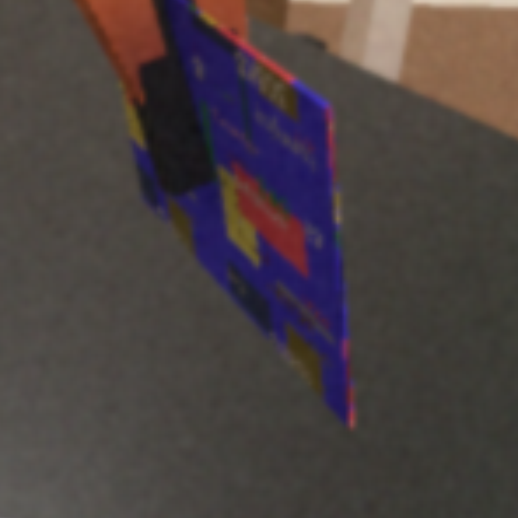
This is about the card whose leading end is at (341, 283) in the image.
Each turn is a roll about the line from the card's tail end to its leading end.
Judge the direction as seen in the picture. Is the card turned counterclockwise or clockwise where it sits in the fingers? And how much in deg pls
Clockwise, 3°

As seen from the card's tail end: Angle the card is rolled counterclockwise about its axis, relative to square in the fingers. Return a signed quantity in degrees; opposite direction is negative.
+3
